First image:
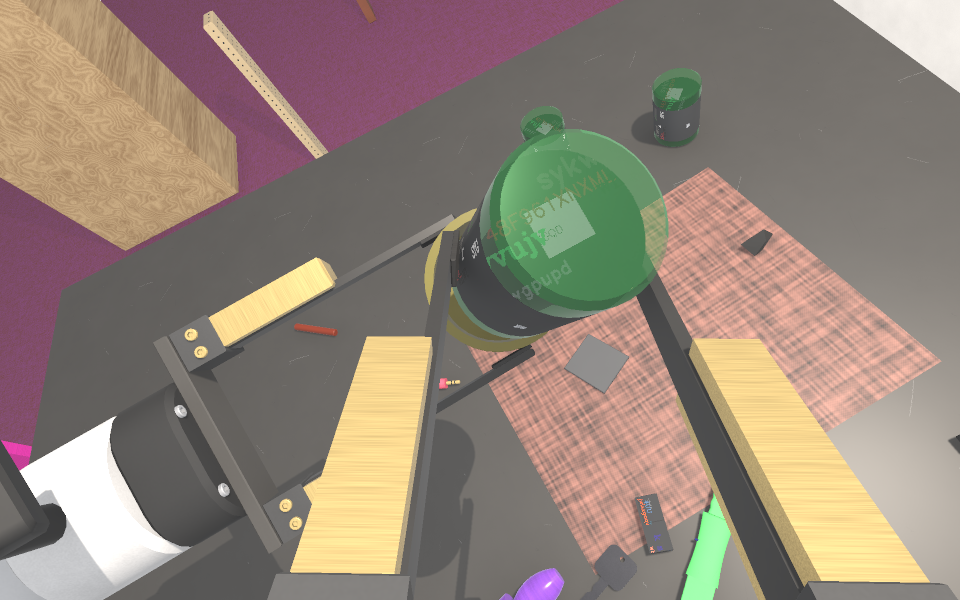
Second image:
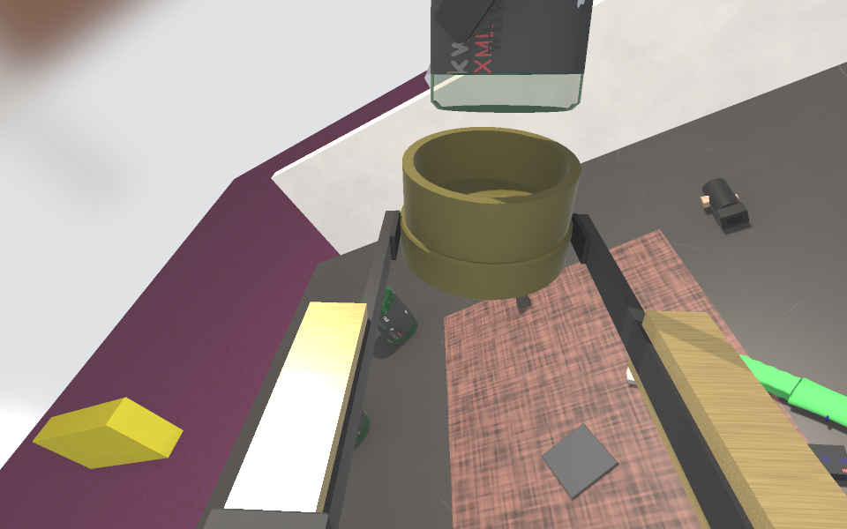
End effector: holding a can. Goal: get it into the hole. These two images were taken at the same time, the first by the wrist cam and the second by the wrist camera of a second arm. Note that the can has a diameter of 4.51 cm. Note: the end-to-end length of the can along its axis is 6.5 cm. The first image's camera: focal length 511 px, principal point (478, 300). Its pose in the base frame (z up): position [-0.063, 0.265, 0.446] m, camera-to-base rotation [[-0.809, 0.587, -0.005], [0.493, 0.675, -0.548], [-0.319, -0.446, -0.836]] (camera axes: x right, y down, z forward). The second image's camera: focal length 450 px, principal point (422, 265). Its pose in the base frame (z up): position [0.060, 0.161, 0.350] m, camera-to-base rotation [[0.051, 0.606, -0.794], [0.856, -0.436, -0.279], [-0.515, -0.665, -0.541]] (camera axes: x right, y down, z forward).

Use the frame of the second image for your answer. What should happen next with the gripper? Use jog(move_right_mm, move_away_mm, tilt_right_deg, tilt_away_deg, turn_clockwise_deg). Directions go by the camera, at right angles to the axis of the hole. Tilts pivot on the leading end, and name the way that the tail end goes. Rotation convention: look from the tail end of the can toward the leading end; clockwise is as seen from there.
jog(-2.6, -4.5, 2, -15, 0)
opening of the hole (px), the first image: (497, 278)
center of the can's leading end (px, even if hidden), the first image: (512, 276)
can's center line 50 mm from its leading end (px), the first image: (562, 234)
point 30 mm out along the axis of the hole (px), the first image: (498, 270)
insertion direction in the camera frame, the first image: [0.03, 0.04, 1.00]
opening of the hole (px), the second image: (490, 159)
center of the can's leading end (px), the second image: (503, 108)
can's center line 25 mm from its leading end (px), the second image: (508, 16)
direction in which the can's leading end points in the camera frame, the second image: [0.00, 0.93, 0.38]
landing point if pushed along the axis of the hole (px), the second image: (498, 154)
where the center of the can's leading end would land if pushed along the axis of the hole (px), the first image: (510, 279)
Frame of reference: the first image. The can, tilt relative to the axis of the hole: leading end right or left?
left
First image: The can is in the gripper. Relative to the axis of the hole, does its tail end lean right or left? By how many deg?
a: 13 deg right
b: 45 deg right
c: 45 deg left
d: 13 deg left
a
